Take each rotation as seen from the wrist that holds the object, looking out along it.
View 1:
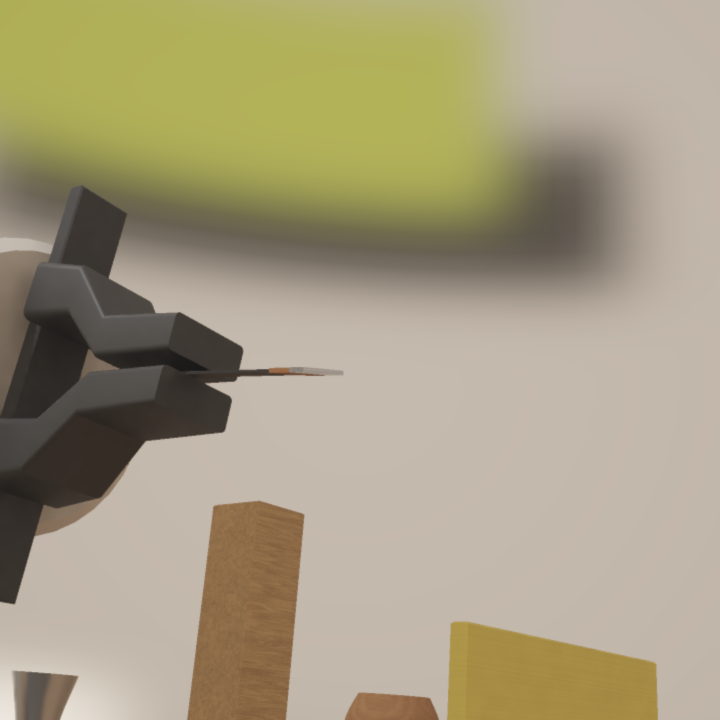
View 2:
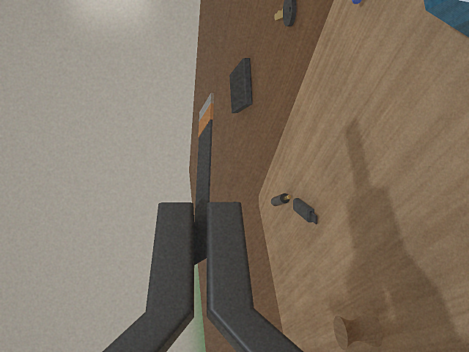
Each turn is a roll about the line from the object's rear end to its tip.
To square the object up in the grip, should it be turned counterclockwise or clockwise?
counterclockwise
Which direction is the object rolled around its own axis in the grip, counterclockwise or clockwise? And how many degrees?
17.3 degrees clockwise
